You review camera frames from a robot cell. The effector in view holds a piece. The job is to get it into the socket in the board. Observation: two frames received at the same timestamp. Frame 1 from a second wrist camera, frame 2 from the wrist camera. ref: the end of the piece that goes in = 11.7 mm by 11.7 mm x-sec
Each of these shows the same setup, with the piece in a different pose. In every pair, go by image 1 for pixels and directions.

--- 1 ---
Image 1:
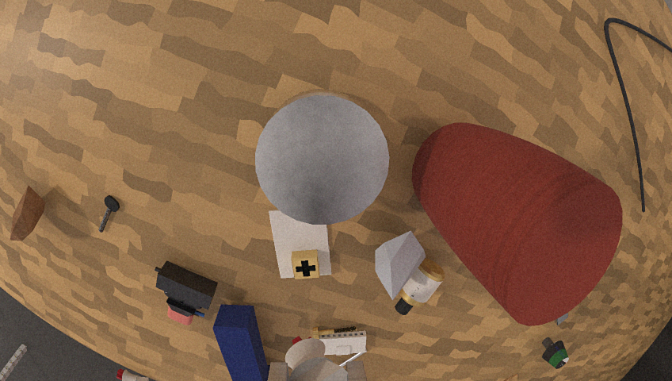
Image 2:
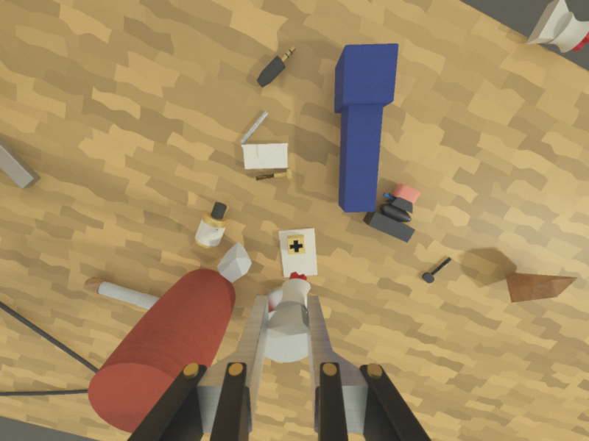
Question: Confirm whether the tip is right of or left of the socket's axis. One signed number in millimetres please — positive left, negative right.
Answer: 0.5

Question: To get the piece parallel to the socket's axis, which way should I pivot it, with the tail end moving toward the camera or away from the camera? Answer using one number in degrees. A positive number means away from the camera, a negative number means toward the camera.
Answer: 19
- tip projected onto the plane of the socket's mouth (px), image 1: (304, 272)
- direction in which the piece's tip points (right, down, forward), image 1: [-0.25, -0.02, 0.97]
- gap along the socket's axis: 59.3 mm

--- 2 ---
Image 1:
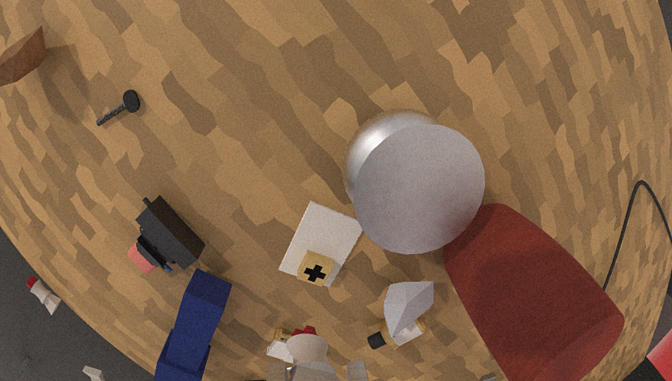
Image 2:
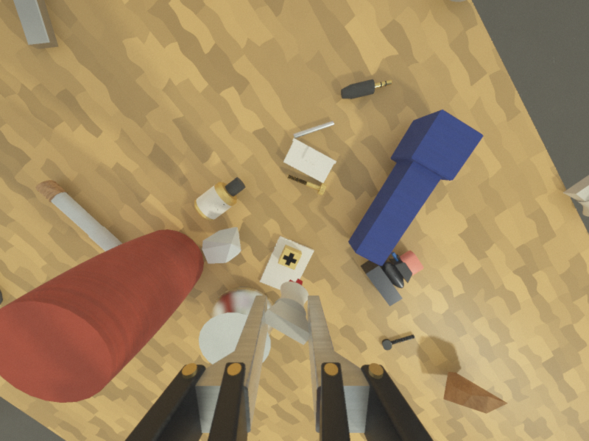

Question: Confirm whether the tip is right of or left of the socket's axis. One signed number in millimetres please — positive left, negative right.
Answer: 5.2

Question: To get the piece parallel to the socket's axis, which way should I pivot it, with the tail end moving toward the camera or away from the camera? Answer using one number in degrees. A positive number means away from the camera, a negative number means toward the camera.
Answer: 5
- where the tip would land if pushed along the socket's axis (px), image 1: (305, 275)
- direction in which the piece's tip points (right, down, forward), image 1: [-0.21, -0.29, 0.93]
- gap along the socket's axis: 44.2 mm

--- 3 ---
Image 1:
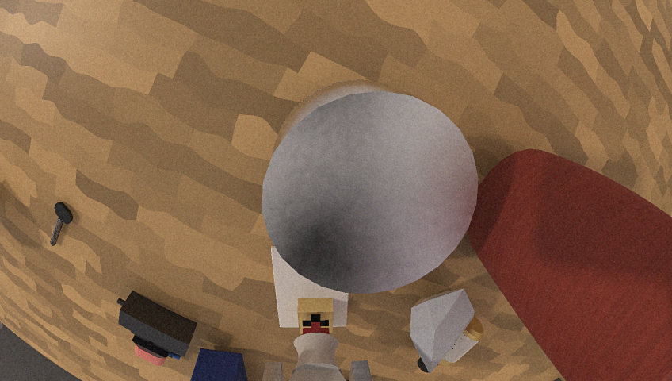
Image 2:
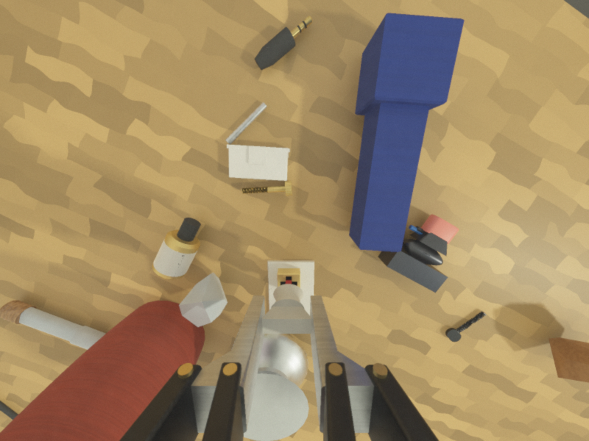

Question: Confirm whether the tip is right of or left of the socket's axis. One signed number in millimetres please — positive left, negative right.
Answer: 0.0

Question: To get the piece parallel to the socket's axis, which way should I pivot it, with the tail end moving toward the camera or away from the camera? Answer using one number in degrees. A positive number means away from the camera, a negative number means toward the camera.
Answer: 0
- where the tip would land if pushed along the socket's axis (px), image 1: (315, 323)
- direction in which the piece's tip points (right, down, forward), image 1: [-0.06, -0.37, 0.93]
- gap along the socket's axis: 4.5 mm

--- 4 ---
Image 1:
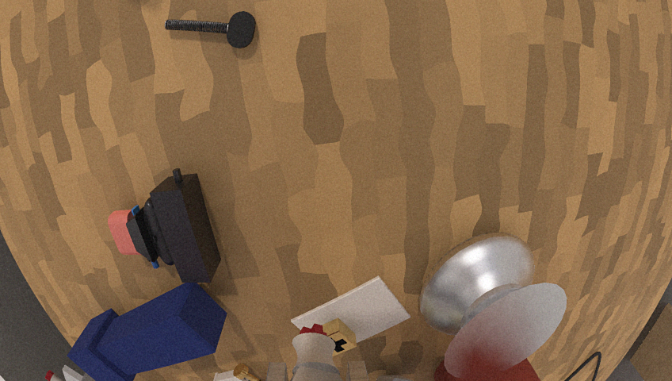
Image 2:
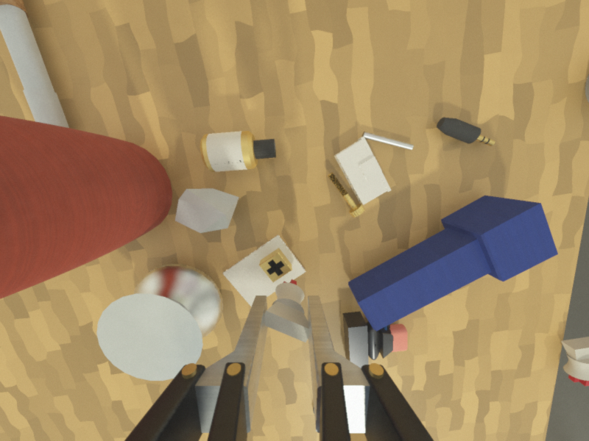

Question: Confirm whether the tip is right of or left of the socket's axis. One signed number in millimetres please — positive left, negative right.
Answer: 9.8

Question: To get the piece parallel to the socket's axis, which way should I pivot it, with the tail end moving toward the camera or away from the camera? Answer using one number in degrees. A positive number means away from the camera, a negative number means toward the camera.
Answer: 3
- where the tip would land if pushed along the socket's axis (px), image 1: (313, 328)
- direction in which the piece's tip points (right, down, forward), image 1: [-0.11, -0.33, 0.94]
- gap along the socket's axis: 2.0 mm

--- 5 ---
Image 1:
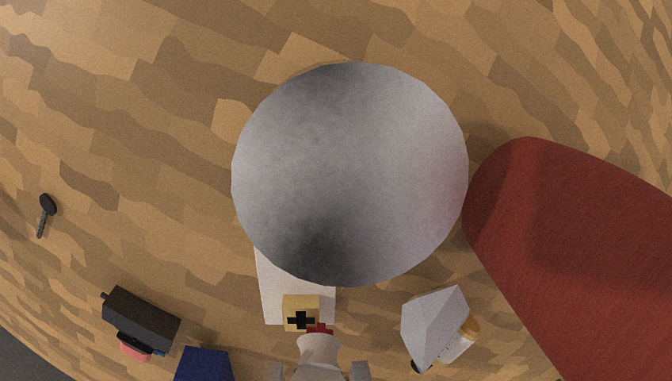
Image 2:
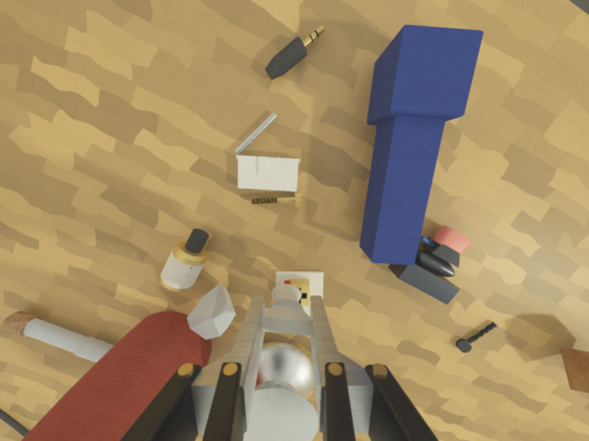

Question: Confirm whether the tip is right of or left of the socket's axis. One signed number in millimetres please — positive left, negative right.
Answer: -8.1

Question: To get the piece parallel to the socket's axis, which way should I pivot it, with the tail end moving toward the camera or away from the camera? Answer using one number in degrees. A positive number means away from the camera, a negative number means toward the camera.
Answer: 0
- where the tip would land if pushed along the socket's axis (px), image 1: (319, 329)
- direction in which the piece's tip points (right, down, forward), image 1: [-0.01, -0.37, 0.93]
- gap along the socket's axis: 0.4 mm
